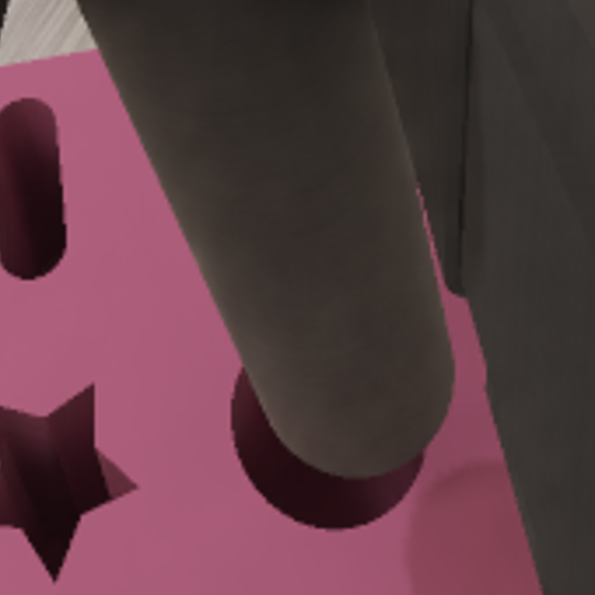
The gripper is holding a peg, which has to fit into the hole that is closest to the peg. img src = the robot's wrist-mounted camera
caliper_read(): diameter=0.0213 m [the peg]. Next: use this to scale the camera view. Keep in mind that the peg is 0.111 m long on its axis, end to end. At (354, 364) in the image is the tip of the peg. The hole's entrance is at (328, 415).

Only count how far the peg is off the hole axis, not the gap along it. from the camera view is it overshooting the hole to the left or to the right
to the right
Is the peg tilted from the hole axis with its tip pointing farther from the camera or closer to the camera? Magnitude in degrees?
farther, 1°
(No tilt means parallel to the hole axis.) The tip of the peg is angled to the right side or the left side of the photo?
It is angled to the right side.
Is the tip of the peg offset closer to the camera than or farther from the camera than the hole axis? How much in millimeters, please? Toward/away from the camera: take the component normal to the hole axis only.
farther, 0.4 mm
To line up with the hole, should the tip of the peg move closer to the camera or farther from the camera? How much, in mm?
closer, 0.4 mm
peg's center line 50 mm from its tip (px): (274, 124)
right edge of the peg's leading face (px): (454, 366)
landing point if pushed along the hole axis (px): (353, 413)
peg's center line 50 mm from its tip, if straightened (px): (358, 117)
